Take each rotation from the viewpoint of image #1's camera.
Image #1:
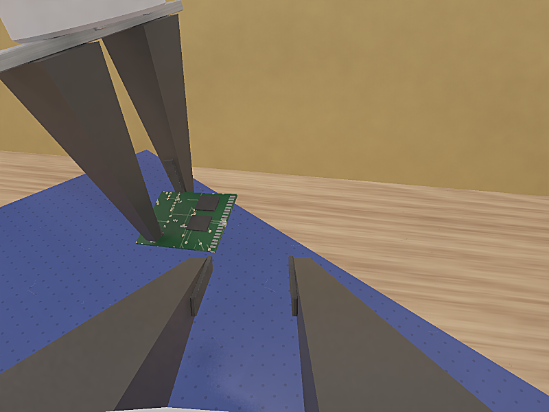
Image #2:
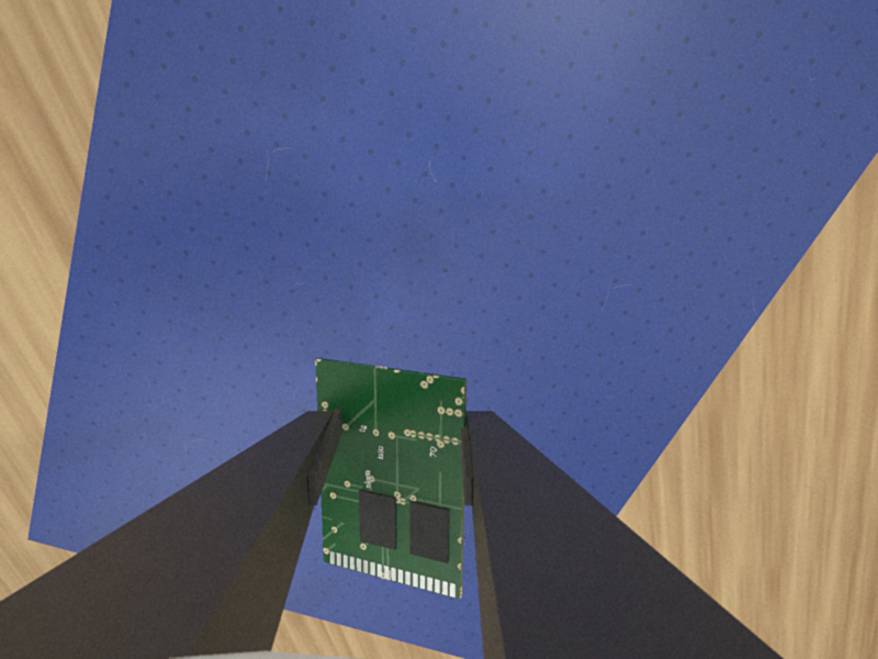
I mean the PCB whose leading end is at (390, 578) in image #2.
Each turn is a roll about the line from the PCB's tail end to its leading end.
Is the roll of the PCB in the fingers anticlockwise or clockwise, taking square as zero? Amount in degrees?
Anticlockwise, 22 deg
